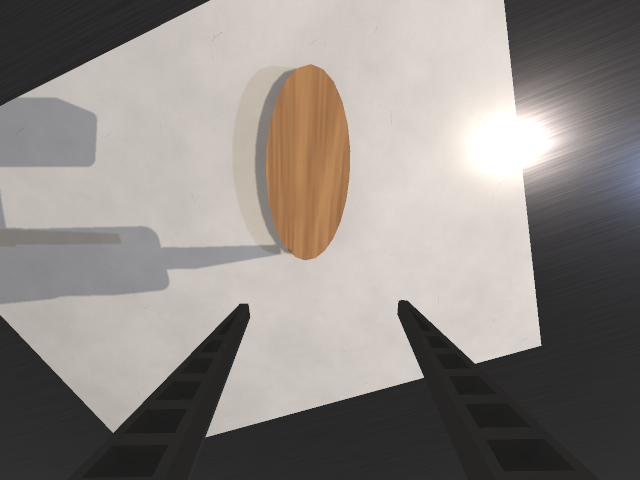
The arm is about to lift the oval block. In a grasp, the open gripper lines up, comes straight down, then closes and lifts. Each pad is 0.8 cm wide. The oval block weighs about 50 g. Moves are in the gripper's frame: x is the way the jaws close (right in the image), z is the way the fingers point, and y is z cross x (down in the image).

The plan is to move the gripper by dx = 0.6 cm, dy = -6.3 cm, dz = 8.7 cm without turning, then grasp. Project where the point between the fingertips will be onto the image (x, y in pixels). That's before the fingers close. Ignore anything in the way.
(328, 166)

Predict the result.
A finger hits the oval block on the way in.

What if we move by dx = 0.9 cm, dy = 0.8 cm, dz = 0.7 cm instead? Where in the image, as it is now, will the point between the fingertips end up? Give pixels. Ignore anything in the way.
(339, 313)

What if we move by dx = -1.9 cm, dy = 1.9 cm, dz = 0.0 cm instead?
(289, 339)

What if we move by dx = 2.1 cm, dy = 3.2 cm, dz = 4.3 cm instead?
(353, 309)

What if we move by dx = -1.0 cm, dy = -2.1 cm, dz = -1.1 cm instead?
(299, 283)

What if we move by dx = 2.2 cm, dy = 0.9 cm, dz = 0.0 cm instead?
(365, 322)

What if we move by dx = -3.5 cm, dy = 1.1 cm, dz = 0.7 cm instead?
(260, 320)

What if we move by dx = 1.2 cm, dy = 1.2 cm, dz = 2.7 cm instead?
(342, 298)

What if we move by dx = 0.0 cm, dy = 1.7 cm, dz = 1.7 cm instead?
(323, 316)
